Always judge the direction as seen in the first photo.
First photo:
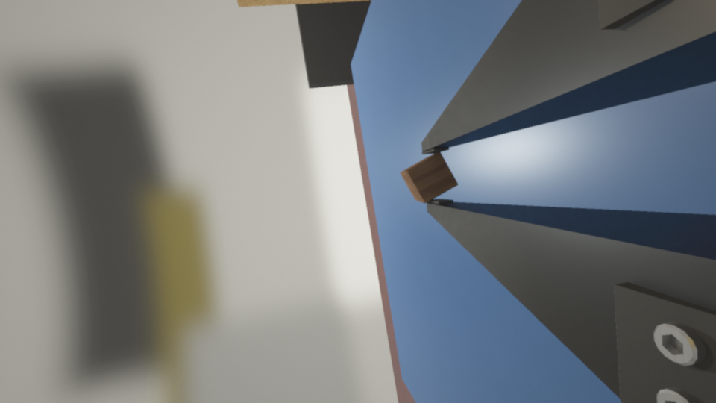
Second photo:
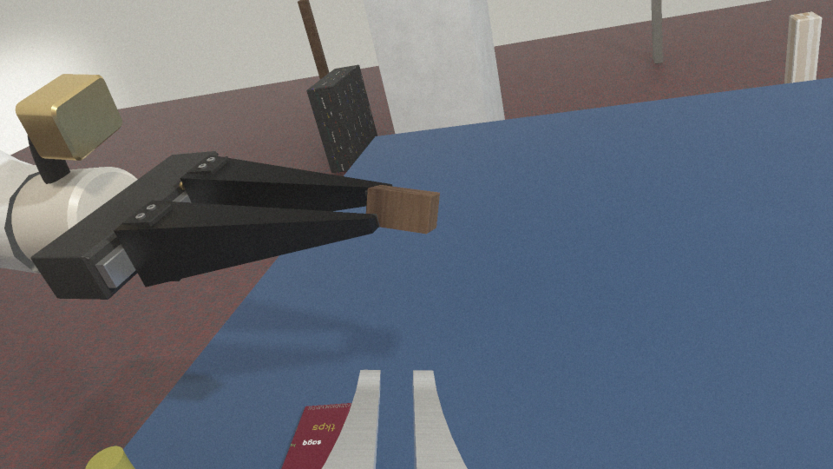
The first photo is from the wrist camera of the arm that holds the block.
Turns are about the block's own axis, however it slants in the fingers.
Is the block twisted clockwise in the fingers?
No
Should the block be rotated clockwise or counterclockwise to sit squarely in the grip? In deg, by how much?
24.2° clockwise
